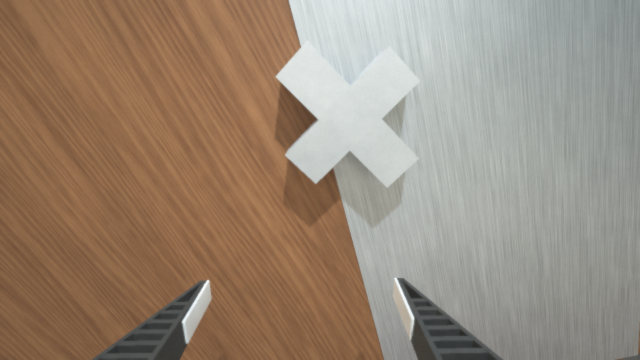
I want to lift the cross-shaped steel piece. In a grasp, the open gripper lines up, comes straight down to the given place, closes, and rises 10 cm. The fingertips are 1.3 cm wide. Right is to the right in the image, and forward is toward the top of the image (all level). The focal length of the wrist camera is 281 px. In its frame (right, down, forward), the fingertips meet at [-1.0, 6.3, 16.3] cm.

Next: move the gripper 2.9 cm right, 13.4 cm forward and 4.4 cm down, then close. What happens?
It slips out as the fingers close.
